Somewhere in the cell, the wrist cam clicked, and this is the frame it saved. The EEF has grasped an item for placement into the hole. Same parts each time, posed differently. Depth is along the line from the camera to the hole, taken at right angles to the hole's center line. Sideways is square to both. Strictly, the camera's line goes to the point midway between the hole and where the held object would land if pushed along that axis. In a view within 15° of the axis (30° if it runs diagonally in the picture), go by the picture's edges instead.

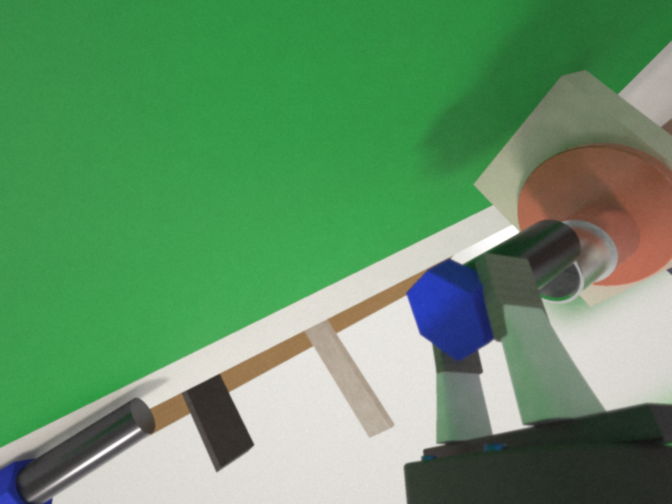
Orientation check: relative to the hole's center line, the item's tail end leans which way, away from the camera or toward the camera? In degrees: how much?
toward, 3°
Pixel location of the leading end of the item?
[551, 244]
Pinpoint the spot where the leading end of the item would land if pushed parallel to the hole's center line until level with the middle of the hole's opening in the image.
[560, 238]

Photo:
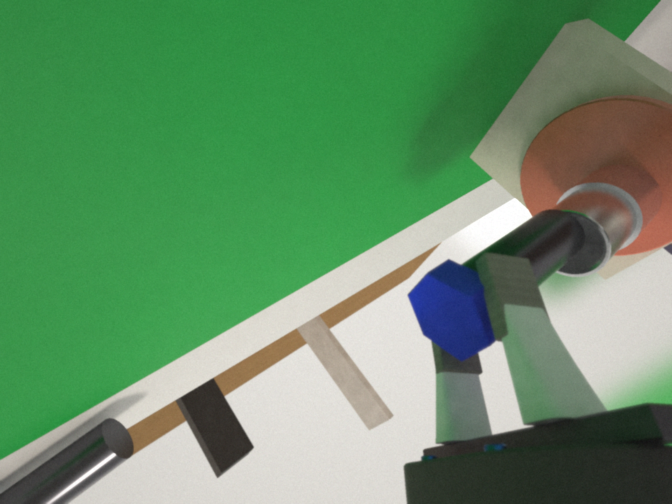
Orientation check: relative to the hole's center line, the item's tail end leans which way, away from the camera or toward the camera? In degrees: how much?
0°
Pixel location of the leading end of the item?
[554, 234]
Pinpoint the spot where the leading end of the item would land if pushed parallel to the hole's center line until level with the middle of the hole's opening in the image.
[555, 234]
